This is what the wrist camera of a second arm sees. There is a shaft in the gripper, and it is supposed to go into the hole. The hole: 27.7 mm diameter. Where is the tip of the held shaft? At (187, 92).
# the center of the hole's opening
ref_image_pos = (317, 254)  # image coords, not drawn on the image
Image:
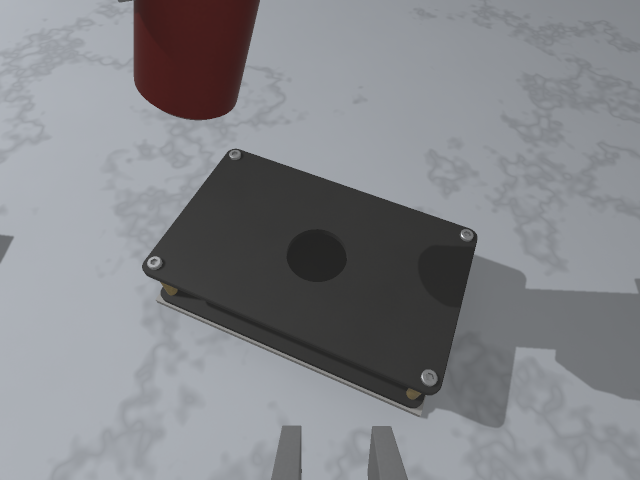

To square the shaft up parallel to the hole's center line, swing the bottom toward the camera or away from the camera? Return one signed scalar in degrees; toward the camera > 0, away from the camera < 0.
-2
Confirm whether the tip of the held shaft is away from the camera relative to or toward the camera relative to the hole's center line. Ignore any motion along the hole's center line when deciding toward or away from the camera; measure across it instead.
Away
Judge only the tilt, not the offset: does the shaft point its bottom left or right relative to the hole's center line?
Left
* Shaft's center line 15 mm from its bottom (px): (193, 41)
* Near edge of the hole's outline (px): (321, 281)
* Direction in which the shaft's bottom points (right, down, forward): [-0.34, 0.57, 0.75]
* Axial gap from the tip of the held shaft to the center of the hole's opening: 83.2 mm
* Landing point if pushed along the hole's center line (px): (231, 247)
